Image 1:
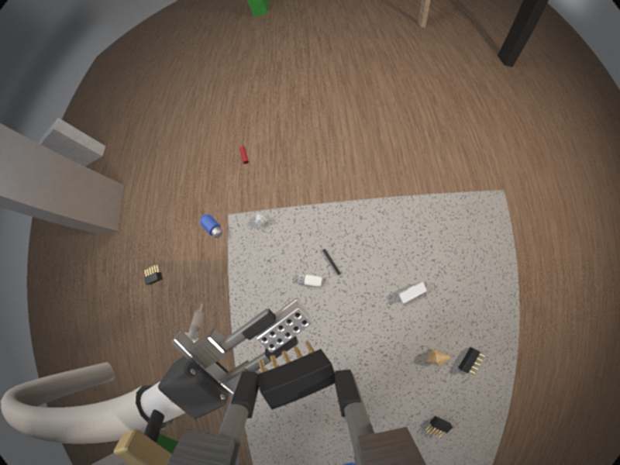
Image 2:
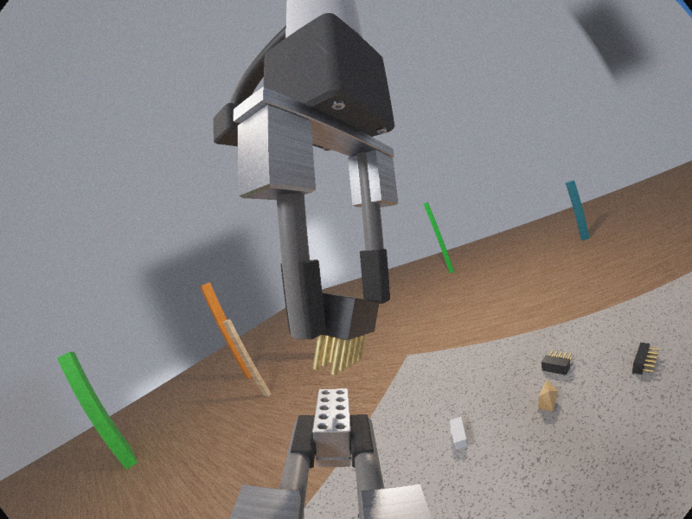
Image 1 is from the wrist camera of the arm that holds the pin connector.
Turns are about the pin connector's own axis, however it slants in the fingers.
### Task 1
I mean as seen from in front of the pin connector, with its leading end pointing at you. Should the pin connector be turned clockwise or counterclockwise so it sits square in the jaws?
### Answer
counterclockwise
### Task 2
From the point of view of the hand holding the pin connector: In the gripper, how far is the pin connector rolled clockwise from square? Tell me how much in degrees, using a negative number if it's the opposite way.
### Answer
-14
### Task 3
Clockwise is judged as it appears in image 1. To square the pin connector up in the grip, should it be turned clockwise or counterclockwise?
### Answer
clockwise
